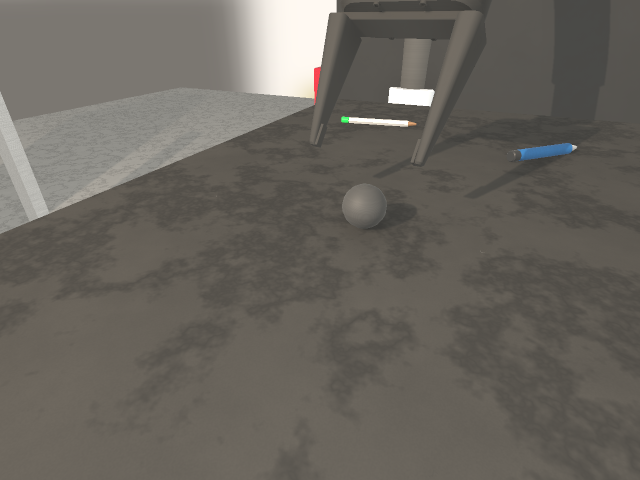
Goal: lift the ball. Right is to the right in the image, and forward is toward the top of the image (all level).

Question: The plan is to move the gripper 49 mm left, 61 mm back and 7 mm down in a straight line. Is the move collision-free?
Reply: Yes.
